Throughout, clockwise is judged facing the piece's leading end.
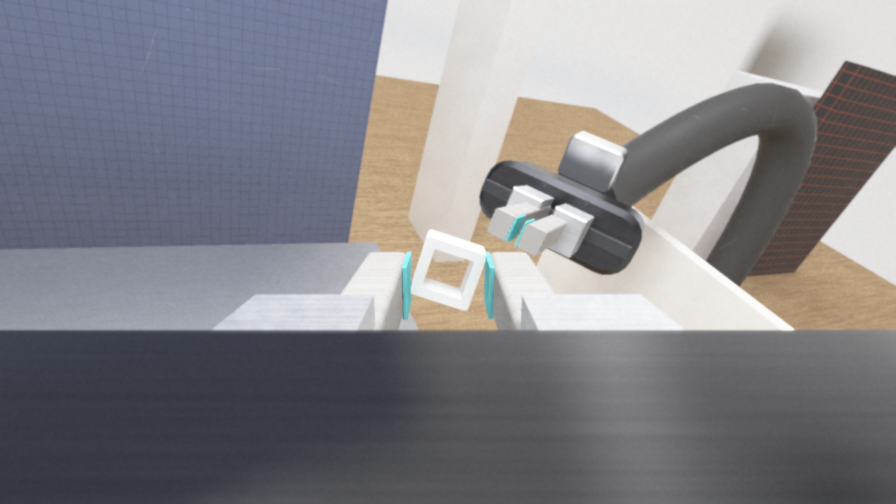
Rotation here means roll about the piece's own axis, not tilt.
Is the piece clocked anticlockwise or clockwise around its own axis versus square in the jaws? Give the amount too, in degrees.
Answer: 18.6° anticlockwise
